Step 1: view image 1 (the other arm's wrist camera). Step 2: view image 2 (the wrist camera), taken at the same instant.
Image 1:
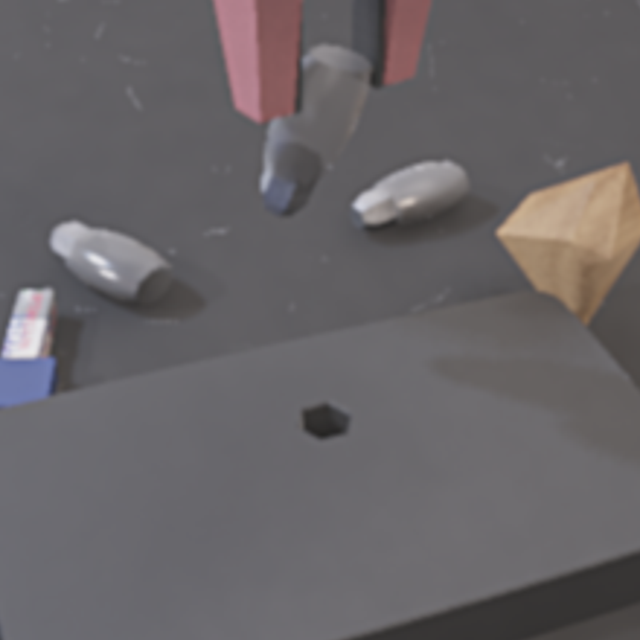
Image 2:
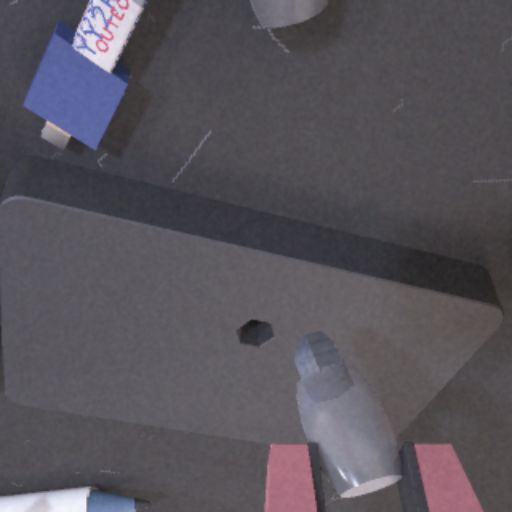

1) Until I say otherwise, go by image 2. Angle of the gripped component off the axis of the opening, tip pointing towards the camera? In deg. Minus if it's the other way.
14

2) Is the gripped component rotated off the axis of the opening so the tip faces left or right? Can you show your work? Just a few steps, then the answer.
Tip at (310, 340)
20 mm back along its center line: (350, 435)
If it were straight, that would be at (321, 427)
The difference has a component of 29.6 px right
At about 6.03 px/mm, that's 29.6 / 6.03 = 4.9 mm
Its tail end leans asin(4.9 / 20) = 14° that way, so its tip points left
Answer: left

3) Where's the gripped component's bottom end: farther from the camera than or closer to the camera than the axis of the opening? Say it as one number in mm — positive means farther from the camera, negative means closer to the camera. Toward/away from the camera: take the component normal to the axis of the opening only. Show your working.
Image 2: tip at (310, 340), opening at (255, 333)
Image 1: tip at (277, 208), opening at (325, 420)
Let g be the gap along the axis, d the offset away from image 2's camera, and s the offset to the right in image 2
s ≈ 11.3 mm
In image 2 it looks 2.0 mm out along the axis: 0.7 g + 0.71 d - 0.04 s = 2.0
In image 1 it looks 35.6 mm out along the axis: 0.75 g - 0.46 d + 0.49 s = 35.6
Solving: g = 26.3 mm, d = -22.5 mm
Answer: -22.5

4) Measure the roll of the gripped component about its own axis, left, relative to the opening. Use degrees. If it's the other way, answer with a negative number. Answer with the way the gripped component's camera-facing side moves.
15
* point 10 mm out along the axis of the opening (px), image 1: (326, 374)
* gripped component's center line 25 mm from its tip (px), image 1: (330, 83)
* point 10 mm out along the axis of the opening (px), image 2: (257, 364)
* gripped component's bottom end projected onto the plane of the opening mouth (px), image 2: (298, 248)
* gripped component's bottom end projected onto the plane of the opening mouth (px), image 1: (278, 331)

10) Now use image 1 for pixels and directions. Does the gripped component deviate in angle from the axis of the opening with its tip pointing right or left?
left
